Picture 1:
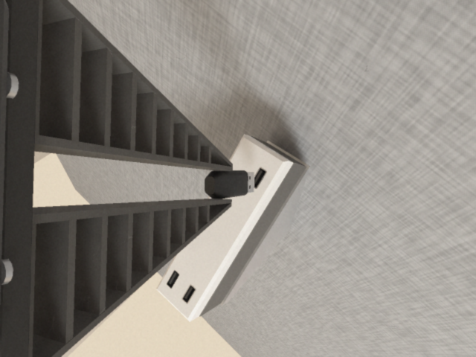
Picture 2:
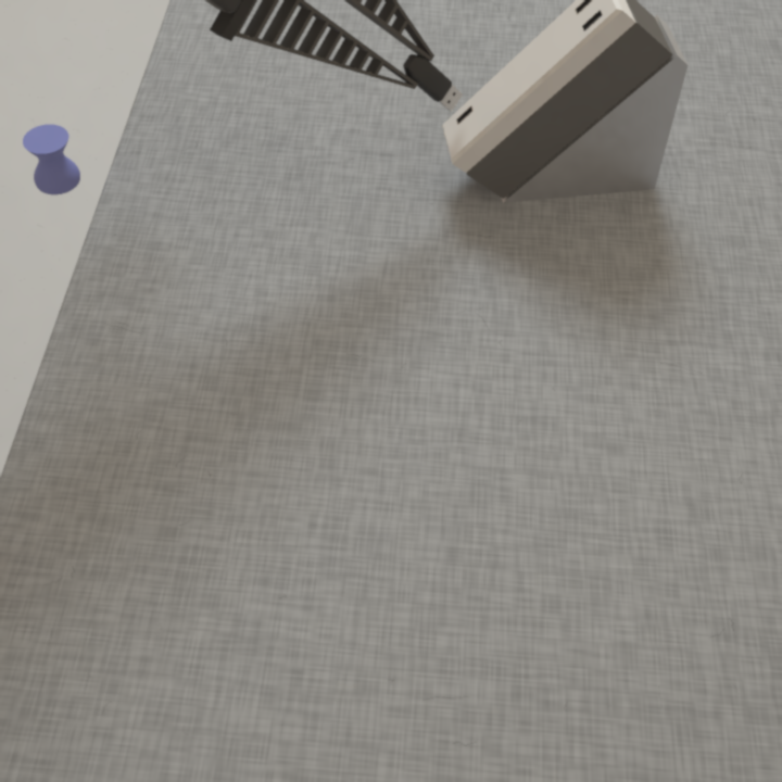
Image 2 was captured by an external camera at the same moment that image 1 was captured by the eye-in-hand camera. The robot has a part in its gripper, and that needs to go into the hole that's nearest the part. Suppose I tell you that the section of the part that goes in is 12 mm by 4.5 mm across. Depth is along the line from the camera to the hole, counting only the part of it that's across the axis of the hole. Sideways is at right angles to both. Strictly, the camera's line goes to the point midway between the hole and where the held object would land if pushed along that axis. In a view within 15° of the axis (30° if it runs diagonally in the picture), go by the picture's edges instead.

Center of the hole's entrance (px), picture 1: [258, 178]
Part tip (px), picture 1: [251, 182]
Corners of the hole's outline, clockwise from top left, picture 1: [260, 167], [266, 171], [256, 188], [250, 184]
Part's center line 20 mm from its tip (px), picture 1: [233, 183]
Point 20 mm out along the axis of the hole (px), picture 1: [245, 176]
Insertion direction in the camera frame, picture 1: [0.42, 0.03, 0.91]
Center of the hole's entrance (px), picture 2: [464, 115]
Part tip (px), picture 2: [455, 102]
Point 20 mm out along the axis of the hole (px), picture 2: [441, 98]
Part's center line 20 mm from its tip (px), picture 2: [434, 83]
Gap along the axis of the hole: 1.06 cm
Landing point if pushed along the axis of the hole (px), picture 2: [467, 111]
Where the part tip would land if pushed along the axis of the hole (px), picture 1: [257, 182]
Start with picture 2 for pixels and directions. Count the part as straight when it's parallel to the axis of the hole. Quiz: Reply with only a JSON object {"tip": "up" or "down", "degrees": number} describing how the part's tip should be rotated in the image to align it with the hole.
{"tip": "up", "degrees": 5}
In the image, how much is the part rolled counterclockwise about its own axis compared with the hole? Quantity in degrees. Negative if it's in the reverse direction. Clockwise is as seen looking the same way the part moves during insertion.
31
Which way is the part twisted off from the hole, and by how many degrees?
Counterclockwise, 31°
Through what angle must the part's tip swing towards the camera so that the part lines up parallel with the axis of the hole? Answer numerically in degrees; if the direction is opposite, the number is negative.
5
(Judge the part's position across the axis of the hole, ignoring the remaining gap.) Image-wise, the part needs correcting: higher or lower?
Lower
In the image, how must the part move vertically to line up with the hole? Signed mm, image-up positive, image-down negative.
-2.9 mm
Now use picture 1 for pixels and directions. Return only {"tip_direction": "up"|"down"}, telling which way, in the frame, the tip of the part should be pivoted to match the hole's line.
{"tip_direction": "down"}
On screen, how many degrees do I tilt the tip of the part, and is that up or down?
5°, down
